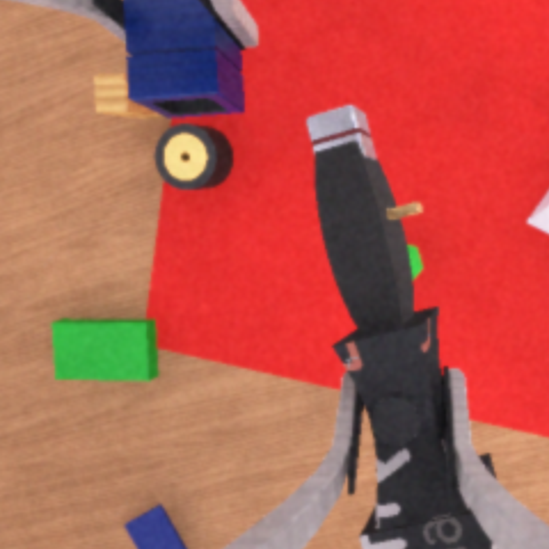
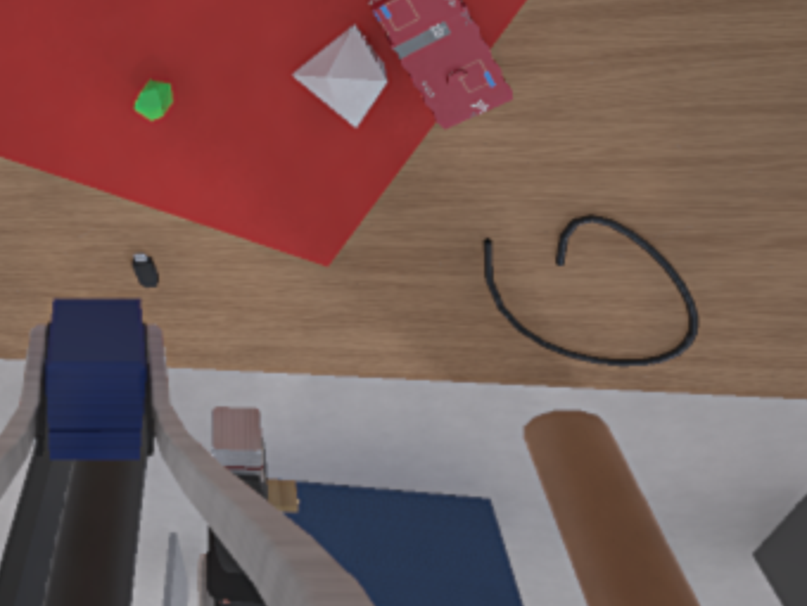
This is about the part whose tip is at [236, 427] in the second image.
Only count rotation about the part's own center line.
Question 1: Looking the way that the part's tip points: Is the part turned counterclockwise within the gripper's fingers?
Yes

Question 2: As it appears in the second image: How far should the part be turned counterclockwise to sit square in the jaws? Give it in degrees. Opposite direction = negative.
11

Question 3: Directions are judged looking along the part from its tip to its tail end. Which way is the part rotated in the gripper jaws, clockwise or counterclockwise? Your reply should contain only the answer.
Clockwise

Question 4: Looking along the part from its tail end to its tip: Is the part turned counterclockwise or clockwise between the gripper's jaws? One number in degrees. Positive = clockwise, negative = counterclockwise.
-11
